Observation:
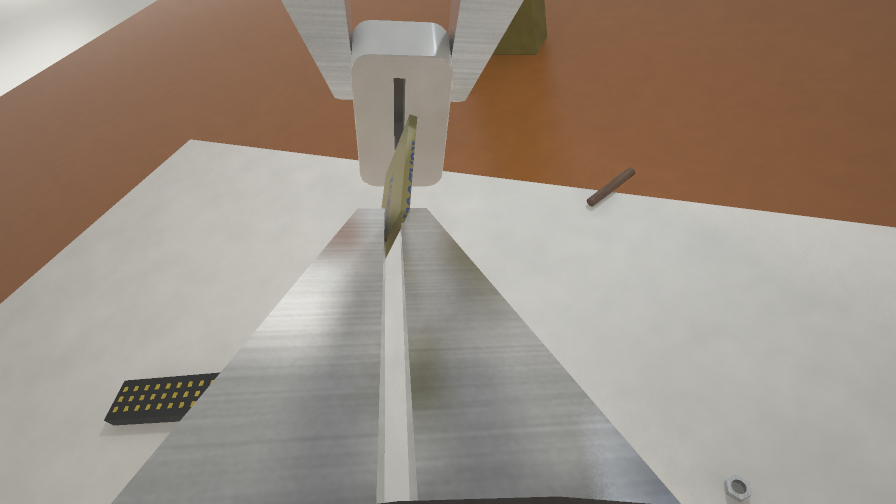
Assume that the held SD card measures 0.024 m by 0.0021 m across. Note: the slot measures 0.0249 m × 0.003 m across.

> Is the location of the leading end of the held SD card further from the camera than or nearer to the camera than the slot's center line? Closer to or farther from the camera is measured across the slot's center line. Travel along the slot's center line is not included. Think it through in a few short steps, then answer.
Leading end at (400, 147), slot at (399, 116)
Gap along the axis ≈ 9.3 mm
Pushed straight in, it lands at (399, 125)
Its miss has a component of 8.5 px further from the camera
Scale that way ≈ 2.8 px/mm
Offset = 8.5 / 2.8 = 3.0 mm
Final answer: Further
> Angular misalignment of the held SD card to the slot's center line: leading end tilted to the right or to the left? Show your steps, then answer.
Leading end at (400, 147)
30 mm back along its center line: (391, 234)
If it were straight, that would be at (403, 234)
The difference has a component of 12.1 px to the left
At about 4.18 px/mm, that's 12.1 / 4.18 = 2.9 mm
Its tail end leans asin(2.9 / 30) = 6° that way, so its leading end points to the right
Final answer: Right
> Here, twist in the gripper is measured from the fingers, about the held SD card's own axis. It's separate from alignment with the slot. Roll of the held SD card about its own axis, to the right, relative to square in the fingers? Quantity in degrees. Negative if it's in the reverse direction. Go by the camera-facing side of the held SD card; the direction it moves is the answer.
16
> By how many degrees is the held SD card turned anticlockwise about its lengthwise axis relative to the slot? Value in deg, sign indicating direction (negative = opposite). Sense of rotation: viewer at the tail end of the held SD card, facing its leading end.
-16
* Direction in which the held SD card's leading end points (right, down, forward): [0.02, -0.82, 0.57]
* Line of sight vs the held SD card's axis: 43°
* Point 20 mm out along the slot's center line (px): (401, 167)
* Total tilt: 6°
